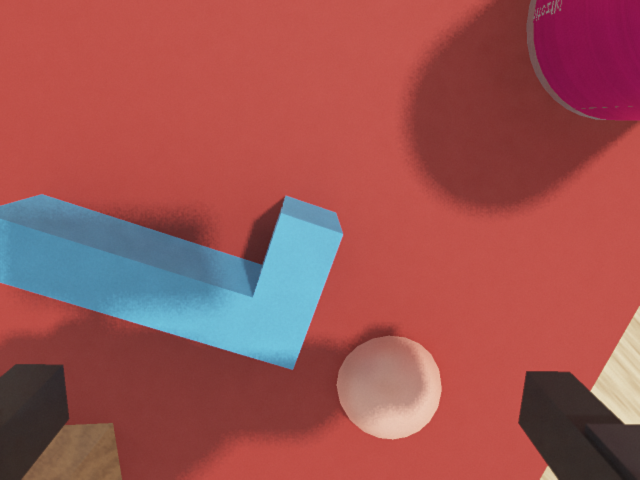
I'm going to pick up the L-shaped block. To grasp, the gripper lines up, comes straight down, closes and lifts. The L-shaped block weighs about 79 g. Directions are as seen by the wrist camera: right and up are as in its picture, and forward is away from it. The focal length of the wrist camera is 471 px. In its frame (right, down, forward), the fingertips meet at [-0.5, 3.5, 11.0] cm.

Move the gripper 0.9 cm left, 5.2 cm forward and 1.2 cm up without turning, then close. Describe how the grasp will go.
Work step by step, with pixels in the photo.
Open fingertips: [124, 306] and [431, 312]
Their height above the table: 2.0 cm
Way in: a finger hits the L-shaped block at [78, 305].
Answer: A finger hits the L-shaped block on the way in.
